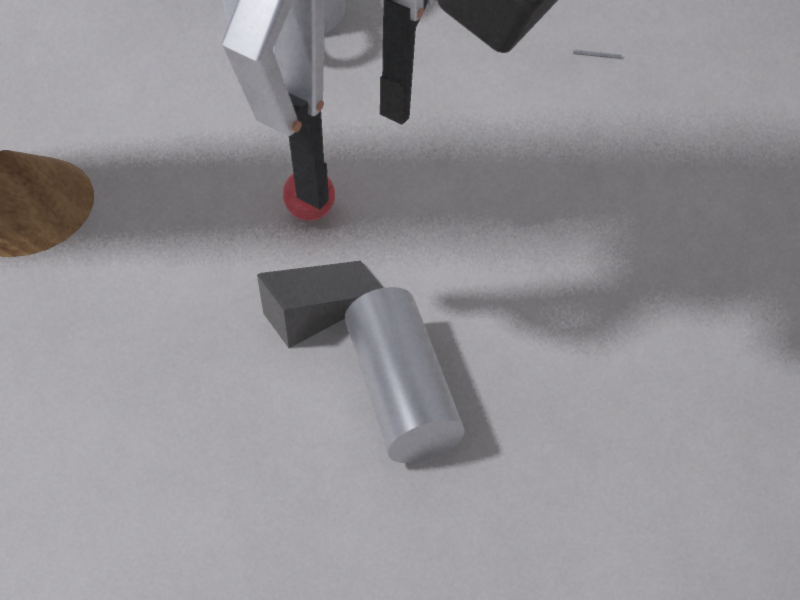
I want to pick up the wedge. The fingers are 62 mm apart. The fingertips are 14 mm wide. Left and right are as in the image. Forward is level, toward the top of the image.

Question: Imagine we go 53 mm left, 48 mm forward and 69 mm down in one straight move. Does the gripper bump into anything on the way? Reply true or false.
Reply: false
